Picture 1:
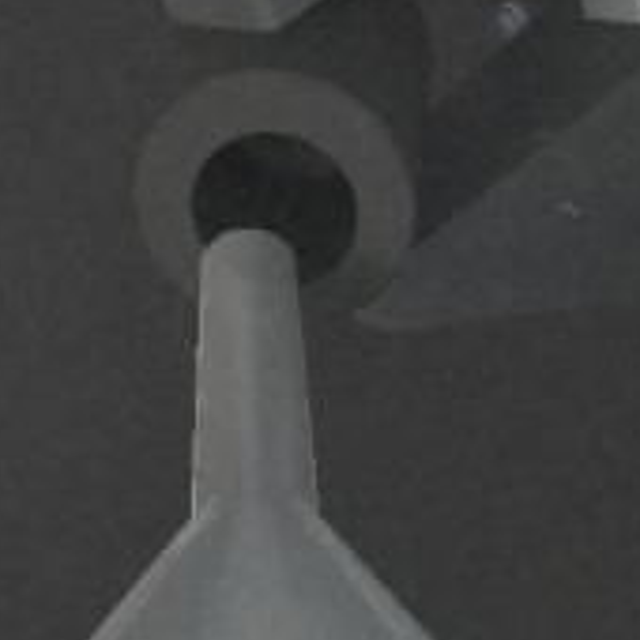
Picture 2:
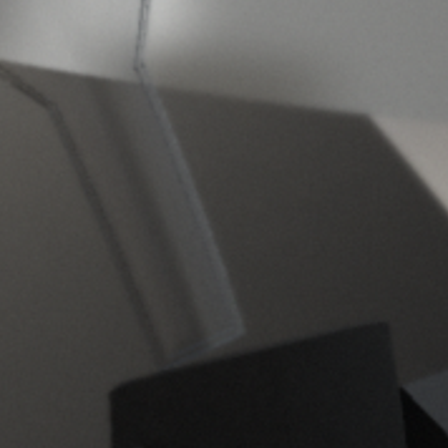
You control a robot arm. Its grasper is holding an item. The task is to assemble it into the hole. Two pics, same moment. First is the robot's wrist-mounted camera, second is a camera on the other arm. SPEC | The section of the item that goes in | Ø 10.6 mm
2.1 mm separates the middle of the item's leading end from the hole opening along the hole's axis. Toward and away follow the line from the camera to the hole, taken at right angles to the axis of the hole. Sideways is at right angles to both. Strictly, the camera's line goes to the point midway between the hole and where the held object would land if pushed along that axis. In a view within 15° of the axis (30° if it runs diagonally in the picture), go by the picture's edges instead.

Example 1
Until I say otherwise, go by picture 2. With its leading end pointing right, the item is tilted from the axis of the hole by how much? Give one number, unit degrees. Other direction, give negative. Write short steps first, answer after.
Leading end at [201, 351]
30 mm back along its center line: [89, 72]
If it were straight, that would be at [156, 64]
The difference has a component of 63.3 px left
At about 9.72 px/mm, that's 63.3 / 9.72 = 6.5 mm
Its back end leans asin(6.5 / 30) = 13° that way, so its leading end points right
=> 13
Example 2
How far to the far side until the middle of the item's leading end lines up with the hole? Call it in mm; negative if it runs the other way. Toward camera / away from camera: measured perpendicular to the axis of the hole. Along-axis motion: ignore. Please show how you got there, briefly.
Picture 2: leading end at [201, 351], hole at [249, 361]
Picture 1: leading end at [248, 264], hole at [274, 213]
Let g be the gap along the axis, d the offset away from picture 2's camera, and s the offset to the right in picture 2
s ≈ -4.2 mm
In picture 2 it looks 1.9 mm out along the axis: 1.0 g - 0.08 d = 1.9
In picture 1 it looks -1.2 mm across the axis (right is positive): -0.99 d - 0.12 s = -1.2
Solving: g = 2.0 mm, d = 1.7 mm
=> -1.7
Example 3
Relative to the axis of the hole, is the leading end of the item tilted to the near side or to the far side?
Far side
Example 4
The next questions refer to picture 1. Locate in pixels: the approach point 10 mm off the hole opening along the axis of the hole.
[259, 276]
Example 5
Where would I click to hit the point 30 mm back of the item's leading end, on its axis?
[256, 542]
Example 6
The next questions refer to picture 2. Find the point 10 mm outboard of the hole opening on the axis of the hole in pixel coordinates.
[234, 256]
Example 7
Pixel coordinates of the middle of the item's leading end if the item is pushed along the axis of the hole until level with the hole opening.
[203, 373]
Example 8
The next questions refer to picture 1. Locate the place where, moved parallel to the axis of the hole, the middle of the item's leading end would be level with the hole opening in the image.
[251, 251]
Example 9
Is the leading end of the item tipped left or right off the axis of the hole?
Left
